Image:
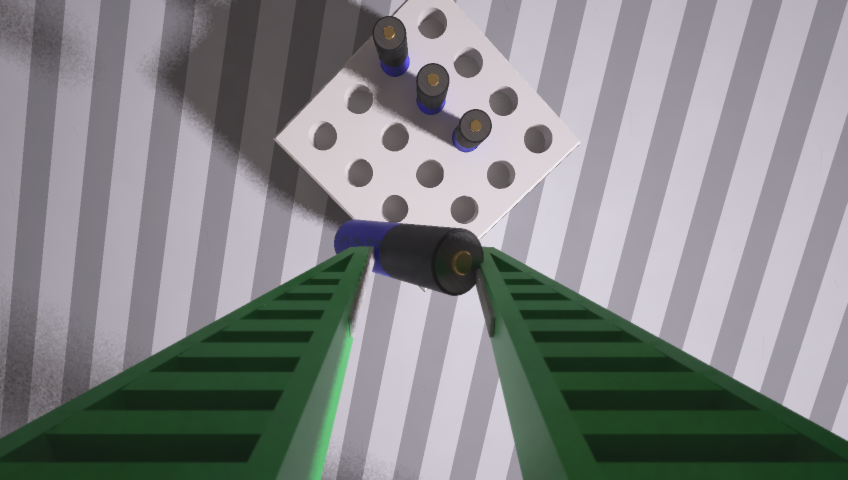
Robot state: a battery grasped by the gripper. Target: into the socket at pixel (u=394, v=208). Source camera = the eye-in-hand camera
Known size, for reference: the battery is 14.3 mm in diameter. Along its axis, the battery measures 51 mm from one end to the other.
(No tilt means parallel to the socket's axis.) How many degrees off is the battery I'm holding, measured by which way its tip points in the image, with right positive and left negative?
-35°
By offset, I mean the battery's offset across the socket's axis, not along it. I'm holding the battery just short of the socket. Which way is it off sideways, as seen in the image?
Left.
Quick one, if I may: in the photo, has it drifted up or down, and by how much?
Down, 7.4 mm
